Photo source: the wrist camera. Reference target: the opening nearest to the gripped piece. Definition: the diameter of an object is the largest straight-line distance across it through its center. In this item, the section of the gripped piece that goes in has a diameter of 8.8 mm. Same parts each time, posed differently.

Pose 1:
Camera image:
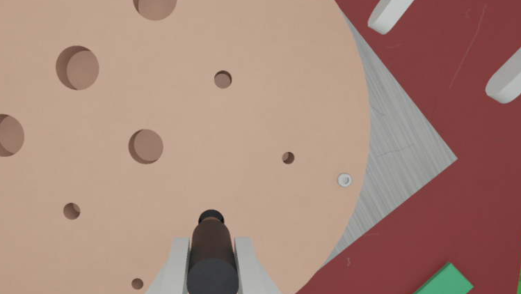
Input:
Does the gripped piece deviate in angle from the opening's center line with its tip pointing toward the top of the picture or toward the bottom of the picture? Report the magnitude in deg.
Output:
0 degrees
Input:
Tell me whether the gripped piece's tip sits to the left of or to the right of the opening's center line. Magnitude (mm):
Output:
0 mm

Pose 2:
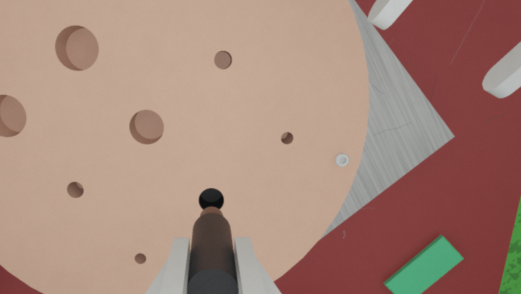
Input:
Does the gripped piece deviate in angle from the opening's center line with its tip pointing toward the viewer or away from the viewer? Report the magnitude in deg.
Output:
0 degrees
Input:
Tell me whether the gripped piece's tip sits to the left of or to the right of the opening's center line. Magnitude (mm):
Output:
0 mm

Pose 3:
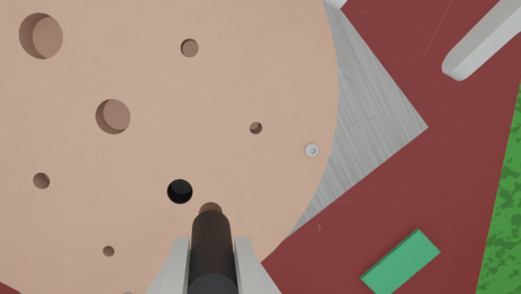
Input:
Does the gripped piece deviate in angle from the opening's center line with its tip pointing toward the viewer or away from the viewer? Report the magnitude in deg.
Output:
toward, 3 degrees
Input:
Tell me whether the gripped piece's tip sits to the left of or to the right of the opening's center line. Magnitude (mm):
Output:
right, 13 mm

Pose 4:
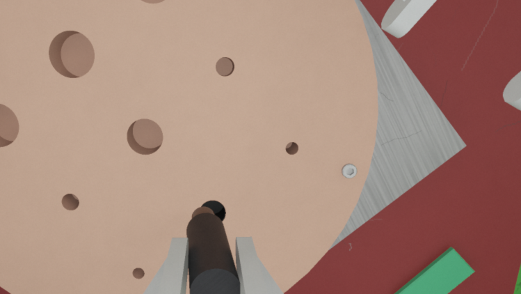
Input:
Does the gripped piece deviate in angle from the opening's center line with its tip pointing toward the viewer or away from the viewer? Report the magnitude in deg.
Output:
0 degrees
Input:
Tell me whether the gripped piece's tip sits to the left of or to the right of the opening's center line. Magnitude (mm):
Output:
left, 4 mm
